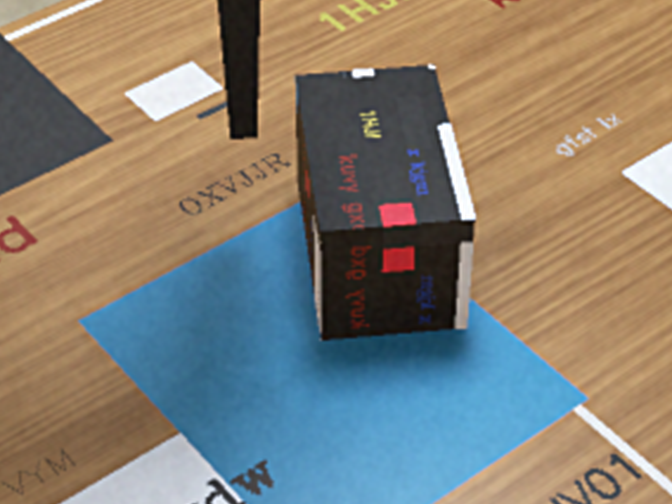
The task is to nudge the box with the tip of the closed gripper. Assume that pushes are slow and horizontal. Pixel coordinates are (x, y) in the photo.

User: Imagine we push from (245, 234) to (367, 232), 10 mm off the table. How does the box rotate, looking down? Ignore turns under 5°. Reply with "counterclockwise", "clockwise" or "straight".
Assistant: straight
